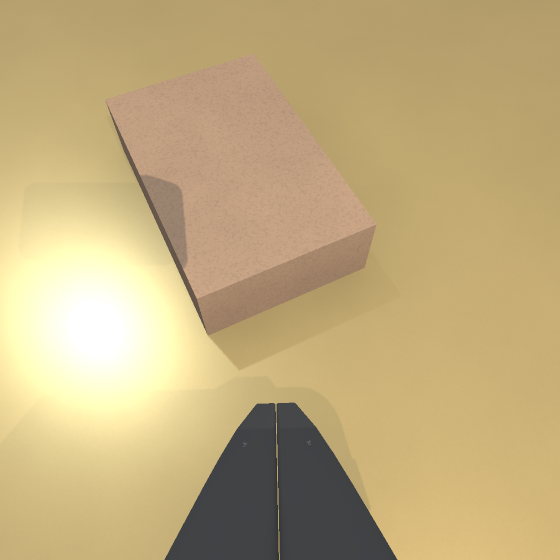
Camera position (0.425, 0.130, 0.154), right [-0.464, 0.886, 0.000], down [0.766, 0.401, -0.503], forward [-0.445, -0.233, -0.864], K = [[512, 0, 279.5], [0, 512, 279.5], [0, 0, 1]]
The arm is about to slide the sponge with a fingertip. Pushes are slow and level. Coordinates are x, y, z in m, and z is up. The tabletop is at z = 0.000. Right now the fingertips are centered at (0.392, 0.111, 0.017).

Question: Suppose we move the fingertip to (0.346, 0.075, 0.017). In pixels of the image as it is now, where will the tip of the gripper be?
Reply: (245, 235)

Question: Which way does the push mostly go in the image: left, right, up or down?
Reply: up

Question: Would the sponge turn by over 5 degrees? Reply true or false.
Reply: false

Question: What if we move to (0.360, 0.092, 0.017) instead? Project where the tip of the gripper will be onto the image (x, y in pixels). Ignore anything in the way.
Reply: (270, 291)

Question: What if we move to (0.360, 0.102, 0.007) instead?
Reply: (298, 319)

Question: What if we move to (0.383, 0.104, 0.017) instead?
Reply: (269, 372)
